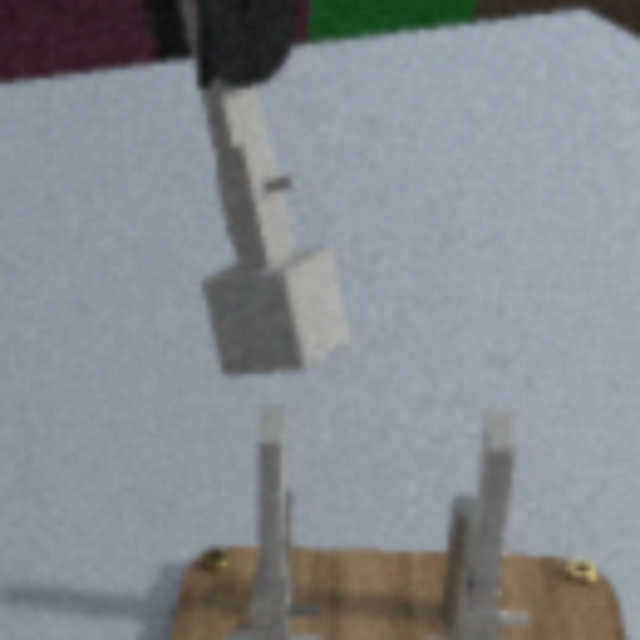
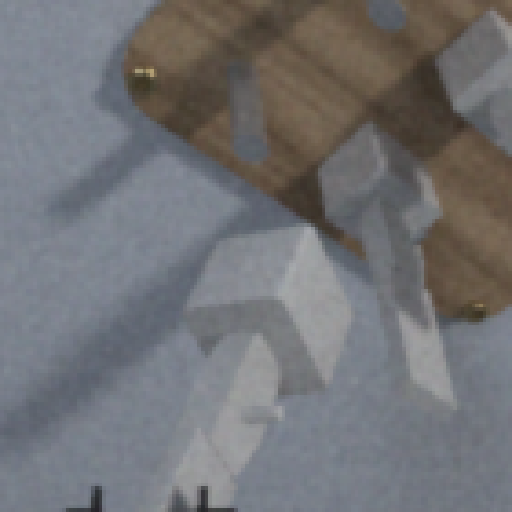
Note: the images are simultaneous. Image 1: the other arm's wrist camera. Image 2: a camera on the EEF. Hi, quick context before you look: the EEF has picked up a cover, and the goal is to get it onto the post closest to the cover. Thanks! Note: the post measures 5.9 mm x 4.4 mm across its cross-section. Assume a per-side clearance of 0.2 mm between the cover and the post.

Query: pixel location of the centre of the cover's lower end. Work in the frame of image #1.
(287, 357)
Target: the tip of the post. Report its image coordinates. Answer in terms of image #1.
(279, 498)
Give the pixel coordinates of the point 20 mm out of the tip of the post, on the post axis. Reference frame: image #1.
(281, 385)
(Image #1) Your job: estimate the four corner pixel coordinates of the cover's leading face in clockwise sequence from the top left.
(220, 377), (270, 346), (352, 338), (306, 370)
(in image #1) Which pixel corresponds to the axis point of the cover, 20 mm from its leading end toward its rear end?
(256, 217)
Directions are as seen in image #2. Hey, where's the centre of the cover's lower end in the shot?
(286, 277)
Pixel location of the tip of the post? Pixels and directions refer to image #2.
(250, 149)
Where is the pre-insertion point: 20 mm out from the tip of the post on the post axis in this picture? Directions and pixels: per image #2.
(258, 236)
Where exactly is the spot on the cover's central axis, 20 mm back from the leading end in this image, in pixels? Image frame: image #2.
(236, 391)
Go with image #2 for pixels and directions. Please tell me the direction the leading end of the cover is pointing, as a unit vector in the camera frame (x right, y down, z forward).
[0.39, -0.67, 0.63]
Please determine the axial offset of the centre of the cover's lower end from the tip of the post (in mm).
26.4
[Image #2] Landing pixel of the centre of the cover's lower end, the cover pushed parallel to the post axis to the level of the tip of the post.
(272, 156)
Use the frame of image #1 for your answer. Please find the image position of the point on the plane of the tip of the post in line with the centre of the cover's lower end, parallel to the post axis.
(284, 511)
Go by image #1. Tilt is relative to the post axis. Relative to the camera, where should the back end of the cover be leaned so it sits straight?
Toward the camera
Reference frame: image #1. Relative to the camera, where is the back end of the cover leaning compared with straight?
Away from the camera
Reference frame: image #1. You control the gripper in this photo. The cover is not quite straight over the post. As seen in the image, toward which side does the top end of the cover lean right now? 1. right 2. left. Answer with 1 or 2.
2
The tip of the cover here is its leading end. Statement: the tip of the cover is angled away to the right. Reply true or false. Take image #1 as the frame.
true
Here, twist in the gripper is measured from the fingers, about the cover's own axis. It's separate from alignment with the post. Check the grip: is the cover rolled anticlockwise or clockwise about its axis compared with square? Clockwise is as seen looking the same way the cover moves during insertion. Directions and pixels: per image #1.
anticlockwise
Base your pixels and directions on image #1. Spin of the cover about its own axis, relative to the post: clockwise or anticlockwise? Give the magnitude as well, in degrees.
23° clockwise
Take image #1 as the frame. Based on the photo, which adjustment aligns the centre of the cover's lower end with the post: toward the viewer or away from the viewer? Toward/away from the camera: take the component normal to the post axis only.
away
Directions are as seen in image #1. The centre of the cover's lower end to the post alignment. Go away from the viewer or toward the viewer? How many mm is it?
3.4 mm away
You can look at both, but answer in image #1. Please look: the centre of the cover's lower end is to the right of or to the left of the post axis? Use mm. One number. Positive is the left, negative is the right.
-0.9
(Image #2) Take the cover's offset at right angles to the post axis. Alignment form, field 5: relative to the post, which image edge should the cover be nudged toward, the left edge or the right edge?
Left edge
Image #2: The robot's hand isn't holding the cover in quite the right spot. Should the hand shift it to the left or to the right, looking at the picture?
It should shift it to the left.
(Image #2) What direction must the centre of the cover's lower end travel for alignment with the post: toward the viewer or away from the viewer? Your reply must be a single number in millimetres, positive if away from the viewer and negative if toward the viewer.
-1.8
